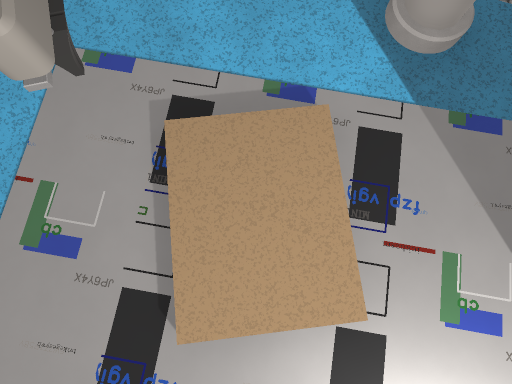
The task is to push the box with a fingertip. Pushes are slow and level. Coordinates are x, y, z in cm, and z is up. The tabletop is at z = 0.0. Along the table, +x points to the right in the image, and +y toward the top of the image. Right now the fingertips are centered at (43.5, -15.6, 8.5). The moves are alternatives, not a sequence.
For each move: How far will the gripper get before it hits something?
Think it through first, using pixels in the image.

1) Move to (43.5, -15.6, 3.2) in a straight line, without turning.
Path of the gripper's tip: (80, 71) to (108, 103)
Height above the table: 8.5 cm to 3.2 cm
Nothing is in the way.
Answer: All the way

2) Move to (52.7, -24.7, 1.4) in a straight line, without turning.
Path of the gripper's tip: (80, 71) to (206, 202)
Height above the table: 8.5 cm to 1.4 cm
After 13.0 cm, a finger hits the box at (196, 188).
Answer: About 13.0 cm

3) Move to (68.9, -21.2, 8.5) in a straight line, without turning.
Path of the gripper's tip: (80, 71) to (409, 139)
Height above the table: 8.5 cm to 8.5 cm
Nothing is in the way.
Answer: All the way
